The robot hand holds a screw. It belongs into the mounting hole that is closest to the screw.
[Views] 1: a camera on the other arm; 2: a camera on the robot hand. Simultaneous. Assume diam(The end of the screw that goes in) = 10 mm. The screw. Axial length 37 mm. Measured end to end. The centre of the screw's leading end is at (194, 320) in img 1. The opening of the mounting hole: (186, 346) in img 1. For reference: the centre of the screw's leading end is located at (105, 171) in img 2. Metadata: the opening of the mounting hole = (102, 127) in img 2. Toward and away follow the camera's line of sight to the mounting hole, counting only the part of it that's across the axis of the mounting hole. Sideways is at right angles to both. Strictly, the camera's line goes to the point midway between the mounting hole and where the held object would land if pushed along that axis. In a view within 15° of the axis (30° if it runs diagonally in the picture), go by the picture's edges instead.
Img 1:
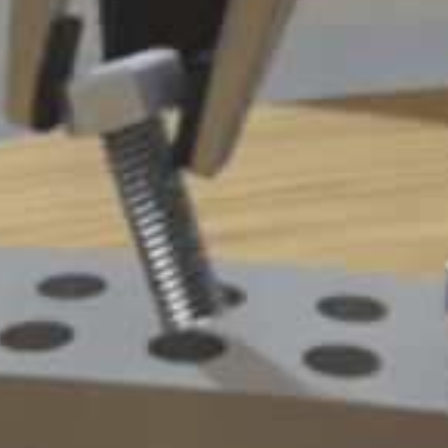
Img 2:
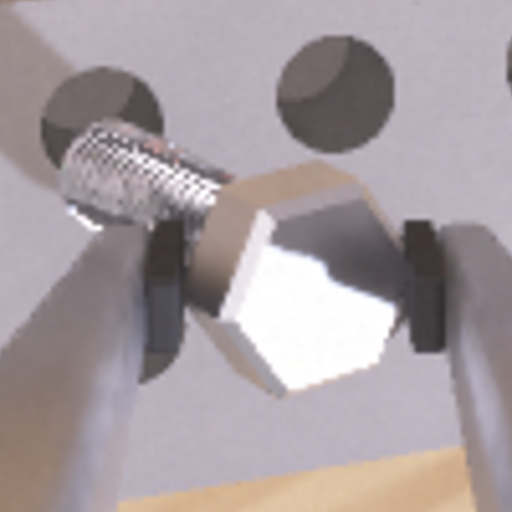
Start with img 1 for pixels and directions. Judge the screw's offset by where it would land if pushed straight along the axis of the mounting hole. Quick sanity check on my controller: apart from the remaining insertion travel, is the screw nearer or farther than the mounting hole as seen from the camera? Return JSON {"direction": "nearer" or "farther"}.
{"direction": "farther"}

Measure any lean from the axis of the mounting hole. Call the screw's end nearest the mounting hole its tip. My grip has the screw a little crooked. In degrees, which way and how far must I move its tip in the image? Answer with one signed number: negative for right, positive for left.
19°

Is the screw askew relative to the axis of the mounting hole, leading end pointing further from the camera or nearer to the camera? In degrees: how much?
Nearer, 6 degrees

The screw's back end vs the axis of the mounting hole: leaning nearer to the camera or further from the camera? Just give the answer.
Further

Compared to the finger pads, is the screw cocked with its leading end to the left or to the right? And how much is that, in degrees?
Right, 31 degrees
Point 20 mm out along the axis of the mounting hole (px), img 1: (191, 209)
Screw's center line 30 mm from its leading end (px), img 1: (128, 118)
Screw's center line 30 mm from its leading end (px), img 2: (276, 265)
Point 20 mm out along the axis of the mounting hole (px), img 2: (129, 187)
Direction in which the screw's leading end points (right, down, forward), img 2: [-0.49, -0.16, 0.86]
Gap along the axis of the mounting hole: 2.6 mm
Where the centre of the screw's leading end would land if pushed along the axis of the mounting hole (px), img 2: (102, 163)
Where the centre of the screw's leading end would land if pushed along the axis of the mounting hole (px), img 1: (193, 337)
